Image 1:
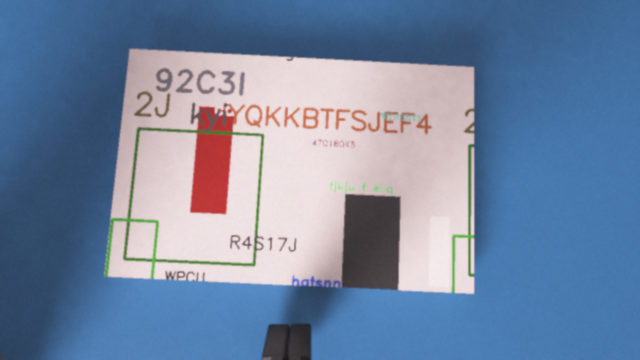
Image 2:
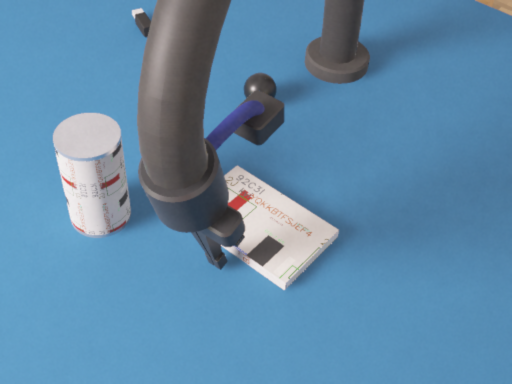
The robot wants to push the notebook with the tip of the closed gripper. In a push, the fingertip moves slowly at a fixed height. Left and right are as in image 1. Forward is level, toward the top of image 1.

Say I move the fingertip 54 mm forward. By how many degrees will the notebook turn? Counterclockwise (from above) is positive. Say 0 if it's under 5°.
0
